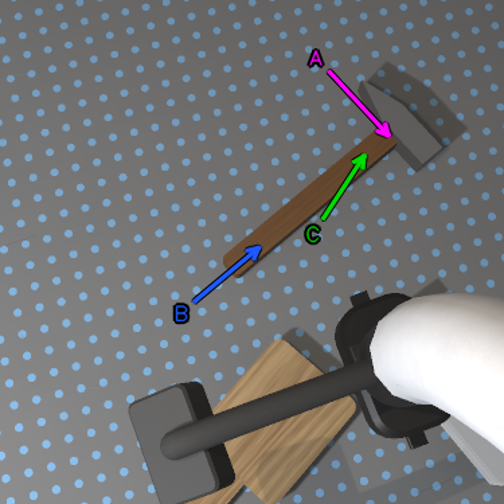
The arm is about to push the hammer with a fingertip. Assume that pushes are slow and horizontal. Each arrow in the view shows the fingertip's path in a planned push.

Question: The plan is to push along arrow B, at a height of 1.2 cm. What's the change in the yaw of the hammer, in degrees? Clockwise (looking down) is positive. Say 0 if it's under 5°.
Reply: 0
